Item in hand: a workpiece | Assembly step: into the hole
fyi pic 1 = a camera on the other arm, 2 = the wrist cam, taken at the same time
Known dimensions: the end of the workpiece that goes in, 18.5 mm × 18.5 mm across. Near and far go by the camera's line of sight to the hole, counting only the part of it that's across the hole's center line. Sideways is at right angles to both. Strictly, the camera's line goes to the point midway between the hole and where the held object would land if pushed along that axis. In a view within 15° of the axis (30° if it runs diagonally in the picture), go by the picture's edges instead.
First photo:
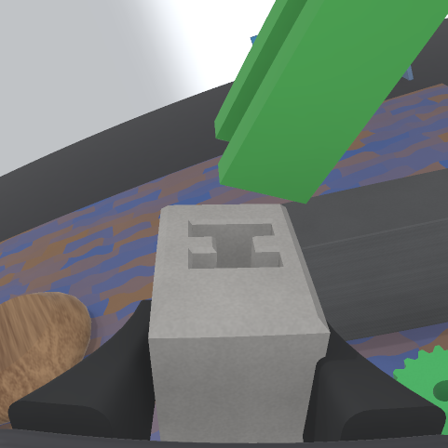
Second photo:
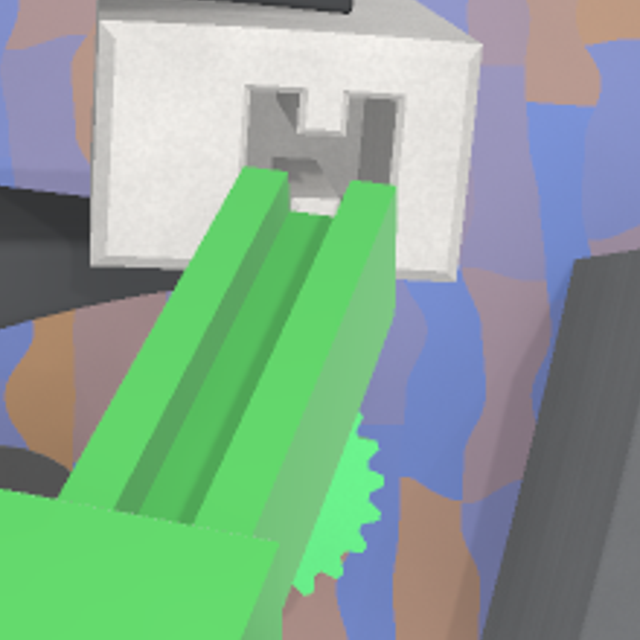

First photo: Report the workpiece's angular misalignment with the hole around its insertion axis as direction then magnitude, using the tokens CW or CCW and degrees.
CCW 5

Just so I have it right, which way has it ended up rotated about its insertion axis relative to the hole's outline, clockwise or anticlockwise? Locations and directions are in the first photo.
Anticlockwise

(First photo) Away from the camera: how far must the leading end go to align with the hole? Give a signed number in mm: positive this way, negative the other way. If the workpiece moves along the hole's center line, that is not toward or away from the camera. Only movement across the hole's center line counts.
1.7

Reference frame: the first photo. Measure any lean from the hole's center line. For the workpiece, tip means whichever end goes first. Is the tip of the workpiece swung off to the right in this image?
No.

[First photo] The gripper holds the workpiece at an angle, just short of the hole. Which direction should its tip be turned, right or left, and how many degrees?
Right, 22 degrees

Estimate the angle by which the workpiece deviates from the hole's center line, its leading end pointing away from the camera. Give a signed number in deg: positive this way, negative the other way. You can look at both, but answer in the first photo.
19
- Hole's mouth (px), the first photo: (235, 241)
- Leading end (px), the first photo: (257, 163)
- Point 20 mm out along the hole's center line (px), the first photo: (237, 159)
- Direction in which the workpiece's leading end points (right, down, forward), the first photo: [-0.37, 0.56, 0.74]
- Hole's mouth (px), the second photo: (319, 168)
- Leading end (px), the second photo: (322, 238)
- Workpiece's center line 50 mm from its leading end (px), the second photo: (191, 520)
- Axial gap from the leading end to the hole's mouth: 20.1 mm
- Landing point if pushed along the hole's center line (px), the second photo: (300, 196)
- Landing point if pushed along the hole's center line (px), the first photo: (253, 246)
